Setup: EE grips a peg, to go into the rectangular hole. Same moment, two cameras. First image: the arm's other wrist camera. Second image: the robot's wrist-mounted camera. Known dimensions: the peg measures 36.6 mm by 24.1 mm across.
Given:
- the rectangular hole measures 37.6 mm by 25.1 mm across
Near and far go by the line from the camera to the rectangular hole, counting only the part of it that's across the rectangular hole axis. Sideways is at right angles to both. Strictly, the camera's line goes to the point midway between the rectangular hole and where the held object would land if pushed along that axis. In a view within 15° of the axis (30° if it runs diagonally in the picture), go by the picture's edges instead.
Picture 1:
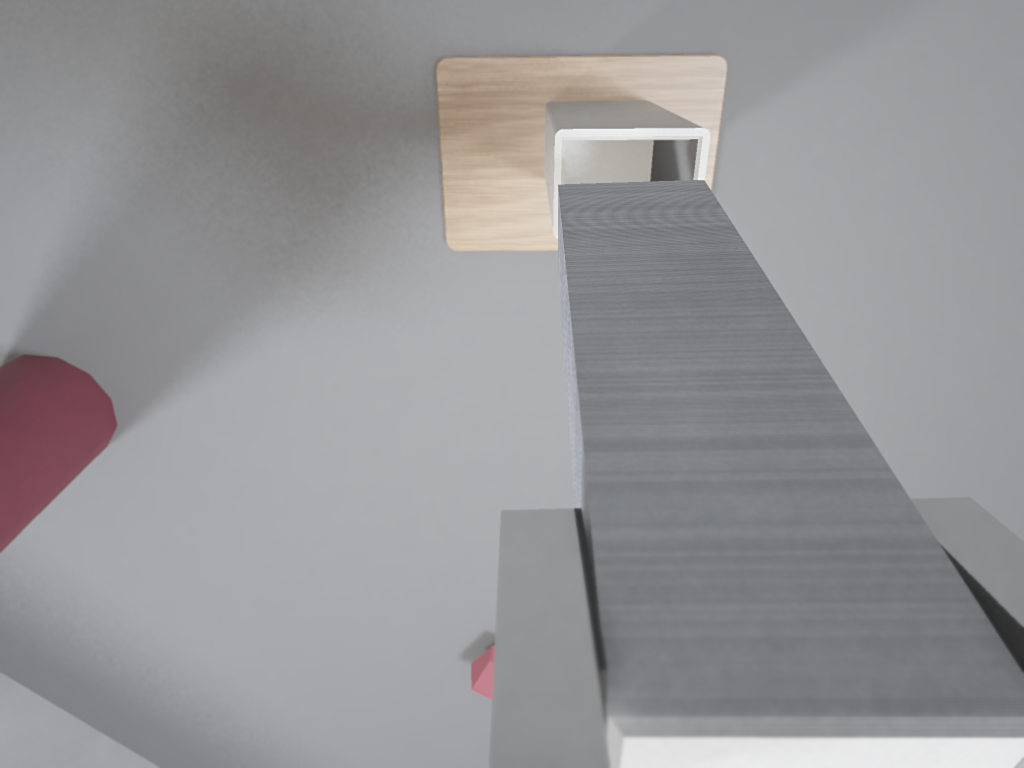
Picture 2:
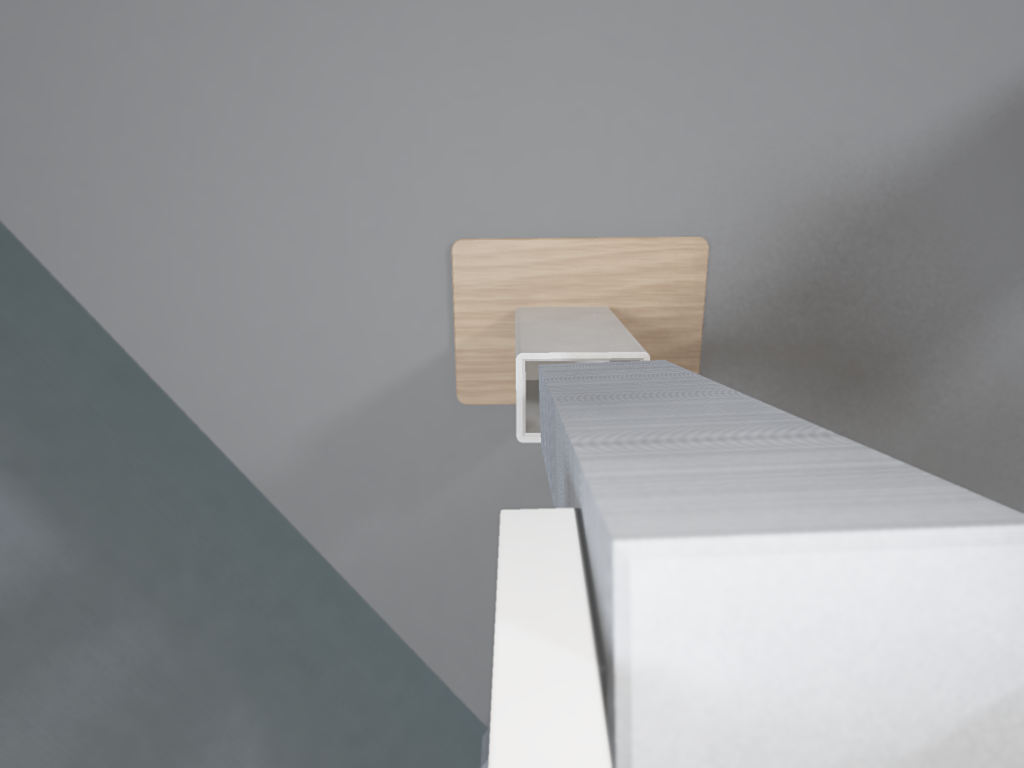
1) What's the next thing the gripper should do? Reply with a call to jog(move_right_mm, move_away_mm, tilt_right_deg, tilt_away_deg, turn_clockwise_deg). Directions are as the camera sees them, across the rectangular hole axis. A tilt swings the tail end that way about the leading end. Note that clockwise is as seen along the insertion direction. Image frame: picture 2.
jog(-5.2, 4.2, -3, 7, 2)
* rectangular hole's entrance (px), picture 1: (628, 185)
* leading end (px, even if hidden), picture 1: (627, 226)
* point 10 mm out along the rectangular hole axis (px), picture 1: (634, 193)
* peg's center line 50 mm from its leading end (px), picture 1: (656, 321)
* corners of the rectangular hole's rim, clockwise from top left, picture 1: (565, 140), (699, 139), (688, 228), (563, 229)
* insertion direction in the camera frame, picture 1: [0.01, -0.48, 0.88]
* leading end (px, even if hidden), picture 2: (601, 402)
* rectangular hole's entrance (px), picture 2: (582, 398)
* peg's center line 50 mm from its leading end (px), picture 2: (634, 440)
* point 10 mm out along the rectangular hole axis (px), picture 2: (585, 407)
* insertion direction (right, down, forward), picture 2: [0.00, -0.29, 0.96]
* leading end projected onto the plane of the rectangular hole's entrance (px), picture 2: (592, 381)
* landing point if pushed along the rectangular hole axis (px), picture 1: (616, 206)
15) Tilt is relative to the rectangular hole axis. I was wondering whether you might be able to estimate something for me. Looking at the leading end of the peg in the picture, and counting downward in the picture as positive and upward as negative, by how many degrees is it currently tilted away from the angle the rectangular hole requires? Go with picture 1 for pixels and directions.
-8°
